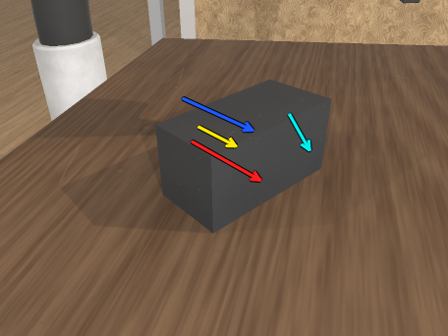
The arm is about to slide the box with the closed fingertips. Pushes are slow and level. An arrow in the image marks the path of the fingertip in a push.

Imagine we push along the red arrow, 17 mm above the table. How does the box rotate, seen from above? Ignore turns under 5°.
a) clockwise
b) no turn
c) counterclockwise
c
